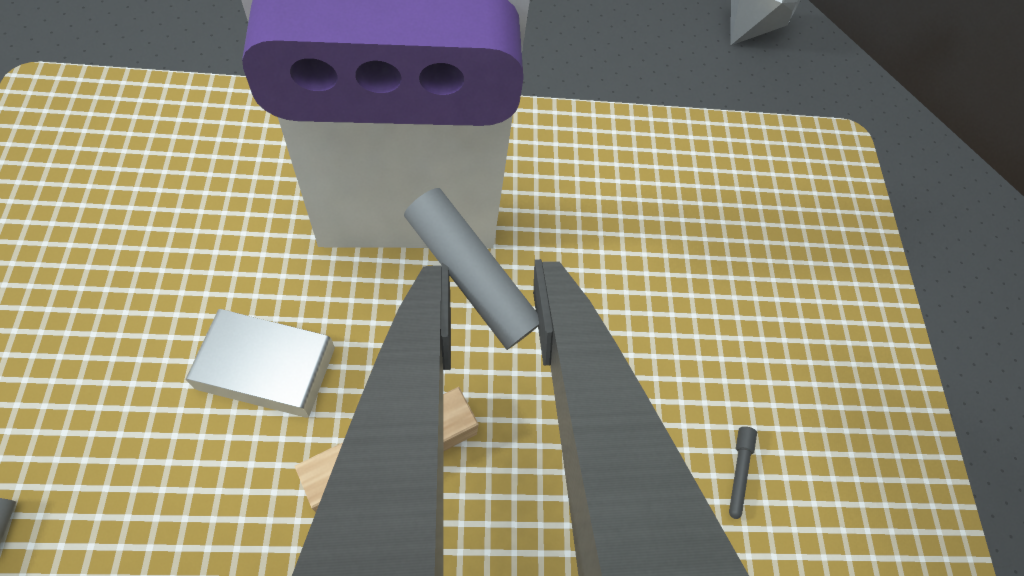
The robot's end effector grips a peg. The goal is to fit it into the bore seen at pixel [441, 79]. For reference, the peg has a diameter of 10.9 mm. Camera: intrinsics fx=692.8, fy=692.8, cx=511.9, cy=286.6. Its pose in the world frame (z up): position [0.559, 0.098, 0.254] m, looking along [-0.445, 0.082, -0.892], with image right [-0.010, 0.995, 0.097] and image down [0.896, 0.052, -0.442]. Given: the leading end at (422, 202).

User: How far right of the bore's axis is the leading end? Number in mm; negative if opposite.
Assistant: -4.5
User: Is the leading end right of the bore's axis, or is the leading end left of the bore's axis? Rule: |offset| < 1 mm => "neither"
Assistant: left
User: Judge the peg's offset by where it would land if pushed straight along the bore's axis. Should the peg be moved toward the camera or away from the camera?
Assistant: toward the camera
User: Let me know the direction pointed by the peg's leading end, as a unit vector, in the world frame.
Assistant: [-0.75, -0.64, 0.18]
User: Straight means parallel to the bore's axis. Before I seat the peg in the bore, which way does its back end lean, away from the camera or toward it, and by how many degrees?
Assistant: Away from the camera, by 12.8 degrees.
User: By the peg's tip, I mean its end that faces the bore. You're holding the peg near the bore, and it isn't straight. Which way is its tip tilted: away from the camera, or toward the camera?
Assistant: toward
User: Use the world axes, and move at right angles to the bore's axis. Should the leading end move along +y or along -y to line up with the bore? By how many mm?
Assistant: 4.6 mm +y
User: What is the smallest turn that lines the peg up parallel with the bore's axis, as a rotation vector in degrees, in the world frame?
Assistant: [1, -11, -37]
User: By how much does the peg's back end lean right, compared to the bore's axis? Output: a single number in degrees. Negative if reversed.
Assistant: 36.5
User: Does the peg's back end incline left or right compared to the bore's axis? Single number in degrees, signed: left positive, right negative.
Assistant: -36.5
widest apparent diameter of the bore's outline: 45 px
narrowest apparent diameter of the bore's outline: 32 px
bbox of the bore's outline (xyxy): [419, 62, 464, 94]
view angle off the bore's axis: 47.2°
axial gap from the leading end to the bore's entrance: 33.4 mm
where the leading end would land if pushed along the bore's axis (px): (423, 93)
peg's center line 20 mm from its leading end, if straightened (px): (421, 278)
